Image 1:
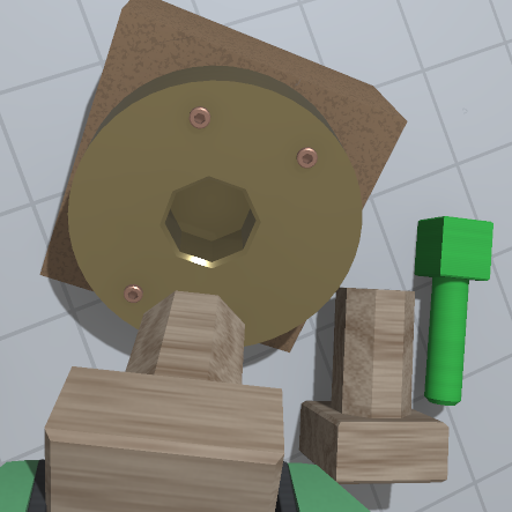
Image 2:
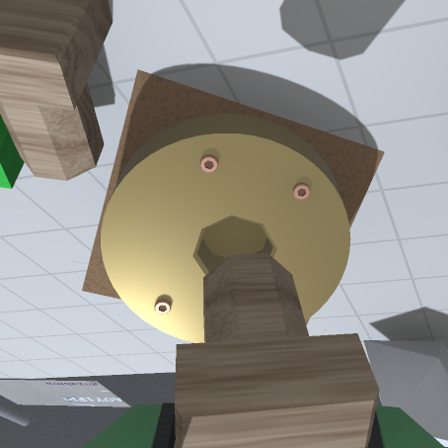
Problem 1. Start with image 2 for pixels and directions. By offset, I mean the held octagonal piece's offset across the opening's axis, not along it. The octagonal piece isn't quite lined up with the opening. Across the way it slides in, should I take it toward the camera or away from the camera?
away

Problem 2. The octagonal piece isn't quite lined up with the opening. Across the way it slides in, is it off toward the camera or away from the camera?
toward

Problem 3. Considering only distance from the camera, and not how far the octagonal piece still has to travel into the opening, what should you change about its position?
Move it farther from the camera

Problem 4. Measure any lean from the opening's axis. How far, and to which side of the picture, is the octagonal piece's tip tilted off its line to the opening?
4° to the left

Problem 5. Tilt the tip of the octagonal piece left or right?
Right

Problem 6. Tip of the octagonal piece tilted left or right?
Left

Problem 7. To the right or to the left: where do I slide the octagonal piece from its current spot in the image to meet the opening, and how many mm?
To the left, 2.9 mm

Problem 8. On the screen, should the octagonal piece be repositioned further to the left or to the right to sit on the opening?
It should be repositioned further to the left.

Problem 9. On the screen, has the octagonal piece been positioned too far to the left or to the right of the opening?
It has been positioned too far to the right.
